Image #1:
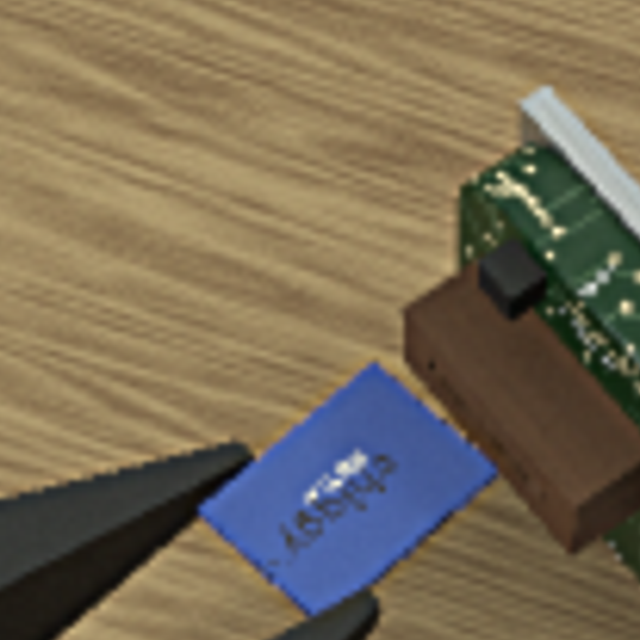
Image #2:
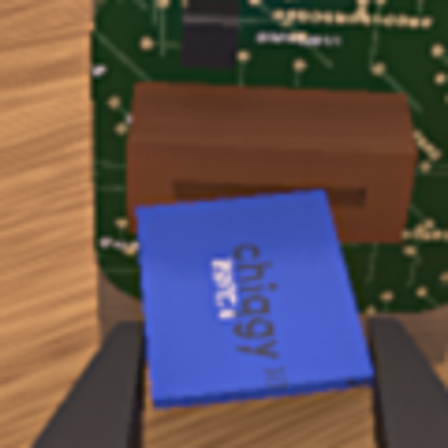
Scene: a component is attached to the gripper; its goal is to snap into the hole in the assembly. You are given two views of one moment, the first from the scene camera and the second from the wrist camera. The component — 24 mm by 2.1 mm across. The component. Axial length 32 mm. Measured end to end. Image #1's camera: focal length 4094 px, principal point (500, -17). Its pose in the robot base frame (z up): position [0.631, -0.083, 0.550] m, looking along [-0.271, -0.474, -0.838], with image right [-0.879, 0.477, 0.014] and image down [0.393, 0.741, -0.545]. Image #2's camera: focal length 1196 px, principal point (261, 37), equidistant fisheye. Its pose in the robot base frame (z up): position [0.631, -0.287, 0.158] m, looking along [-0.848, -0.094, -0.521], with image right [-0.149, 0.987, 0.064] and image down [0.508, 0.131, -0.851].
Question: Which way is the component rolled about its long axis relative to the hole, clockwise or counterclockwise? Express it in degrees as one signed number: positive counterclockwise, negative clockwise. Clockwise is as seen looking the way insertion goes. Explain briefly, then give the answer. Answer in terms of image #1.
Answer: Across its leading end, its midline runs from (374, 363) to (499, 471)
Matched to the hole, that would run from (374, 360) to (499, 475)
So it's rolled about 5° counterclockwise
So: 5

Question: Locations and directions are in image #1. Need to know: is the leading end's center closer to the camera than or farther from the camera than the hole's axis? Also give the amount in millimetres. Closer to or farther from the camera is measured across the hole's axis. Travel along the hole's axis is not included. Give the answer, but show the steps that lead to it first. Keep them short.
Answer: Image #1: leading end at (436, 417), hole at (486, 432)
Image #2: leading end at (230, 204), hole at (269, 194)
Let g be the gap along the axis, d the offset away from image #1's camera, and s the offset downward in image #1
s ≈ -5.4 mm
In image #1 it looks 4.4 mm out along the axis: 0.96 g + 0.28 d = 4.4
In image #2 it looks 1.1 mm out along the axis: 0.63 g + 0.69 d + 0.35 s = 1.1
Solving: g = 4.5 mm, d = 0.2 mm
So: 0.2 mm farther

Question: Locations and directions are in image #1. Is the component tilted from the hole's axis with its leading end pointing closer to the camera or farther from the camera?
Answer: farther

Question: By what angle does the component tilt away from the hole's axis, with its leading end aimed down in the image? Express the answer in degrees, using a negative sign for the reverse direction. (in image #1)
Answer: -7

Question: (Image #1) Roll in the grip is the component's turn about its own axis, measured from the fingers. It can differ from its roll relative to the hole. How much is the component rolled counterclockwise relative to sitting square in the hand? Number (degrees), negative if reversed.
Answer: 0

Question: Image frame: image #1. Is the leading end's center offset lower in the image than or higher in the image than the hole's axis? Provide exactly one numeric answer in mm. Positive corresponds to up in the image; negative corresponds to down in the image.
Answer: 5.4
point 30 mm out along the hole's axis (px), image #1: (305, 555)
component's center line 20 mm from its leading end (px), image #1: (327, 511)
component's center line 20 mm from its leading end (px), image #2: (249, 315)
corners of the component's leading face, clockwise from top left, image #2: (136, 206), (323, 189), (323, 201), (137, 219)
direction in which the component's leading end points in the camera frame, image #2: [-0.13, -0.53, 0.84]
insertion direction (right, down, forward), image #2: [-0.01, -0.52, 0.85]
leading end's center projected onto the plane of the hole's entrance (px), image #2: (231, 182)
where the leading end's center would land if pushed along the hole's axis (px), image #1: (463, 399)

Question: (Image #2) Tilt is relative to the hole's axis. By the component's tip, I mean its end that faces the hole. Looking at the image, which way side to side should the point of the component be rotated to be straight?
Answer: Right

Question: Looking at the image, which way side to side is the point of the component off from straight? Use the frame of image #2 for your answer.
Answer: Left
